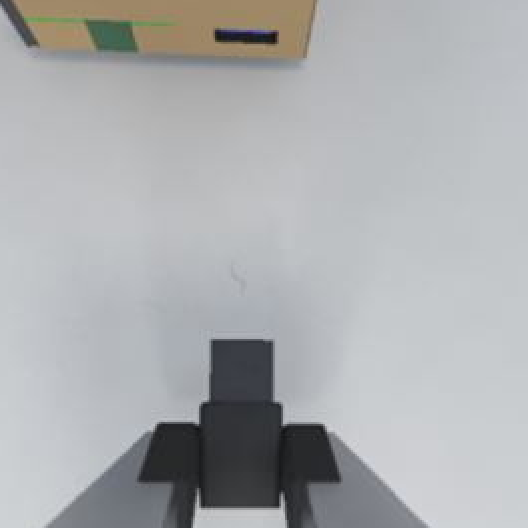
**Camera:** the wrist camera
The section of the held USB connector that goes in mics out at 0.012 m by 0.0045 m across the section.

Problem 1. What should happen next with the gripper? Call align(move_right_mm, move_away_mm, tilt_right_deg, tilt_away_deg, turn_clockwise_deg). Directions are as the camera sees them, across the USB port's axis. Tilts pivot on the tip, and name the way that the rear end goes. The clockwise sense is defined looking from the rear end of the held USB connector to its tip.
align(0.0, 0.2, 0, 0, 0)
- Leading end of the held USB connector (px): (242, 339)
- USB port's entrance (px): (246, 36)
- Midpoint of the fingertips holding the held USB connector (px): (241, 452)
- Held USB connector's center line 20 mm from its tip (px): (241, 445)
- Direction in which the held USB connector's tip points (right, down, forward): [0.01, -1.00, 0.05]
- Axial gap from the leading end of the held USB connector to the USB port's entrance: 59 mm
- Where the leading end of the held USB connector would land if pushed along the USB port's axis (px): (246, 36)
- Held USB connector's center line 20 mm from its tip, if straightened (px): (240, 445)
